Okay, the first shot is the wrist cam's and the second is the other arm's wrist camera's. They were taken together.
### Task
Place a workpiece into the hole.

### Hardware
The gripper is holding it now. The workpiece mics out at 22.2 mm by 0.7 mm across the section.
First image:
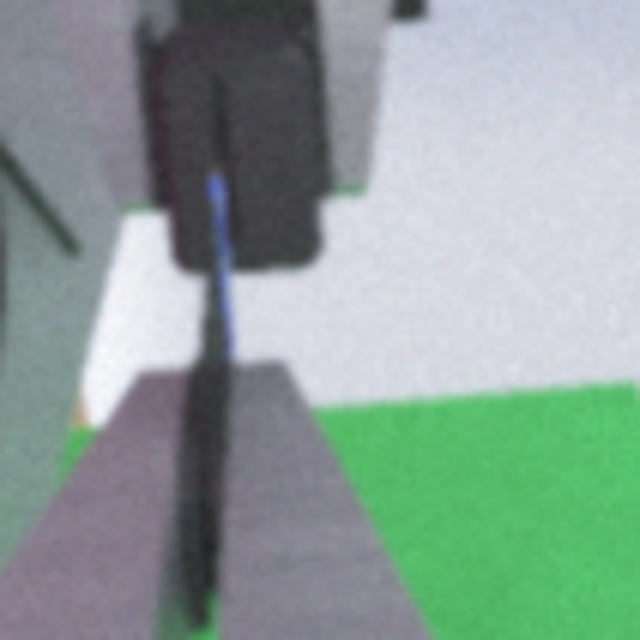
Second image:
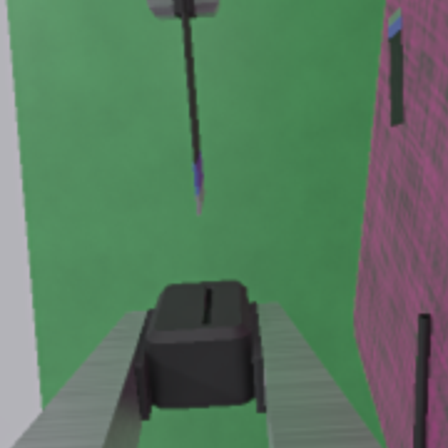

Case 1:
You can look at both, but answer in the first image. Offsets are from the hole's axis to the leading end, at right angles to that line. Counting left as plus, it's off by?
-1 mm
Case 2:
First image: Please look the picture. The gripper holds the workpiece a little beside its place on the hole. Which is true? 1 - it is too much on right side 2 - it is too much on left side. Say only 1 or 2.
1
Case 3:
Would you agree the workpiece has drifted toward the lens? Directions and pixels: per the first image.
No
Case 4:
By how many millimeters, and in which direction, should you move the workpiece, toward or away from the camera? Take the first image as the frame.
5 mm toward the camera
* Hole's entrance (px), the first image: [224, 161]
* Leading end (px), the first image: [225, 257]
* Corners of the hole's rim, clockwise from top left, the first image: [211, 78], [221, 77], [237, 241], [227, 242]
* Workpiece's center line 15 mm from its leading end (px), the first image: [222, 306]
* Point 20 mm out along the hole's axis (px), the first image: [221, 211]
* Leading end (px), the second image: [201, 203]
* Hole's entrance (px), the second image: [208, 303]
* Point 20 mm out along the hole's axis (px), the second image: [200, 213]
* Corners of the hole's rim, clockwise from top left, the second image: [206, 286], [212, 286], [209, 324], [202, 324]
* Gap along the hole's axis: 21 mm
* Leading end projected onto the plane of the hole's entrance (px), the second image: [208, 295]
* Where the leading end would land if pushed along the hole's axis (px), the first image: [228, 199]
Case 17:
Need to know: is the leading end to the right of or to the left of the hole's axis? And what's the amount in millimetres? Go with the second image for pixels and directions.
0 mm
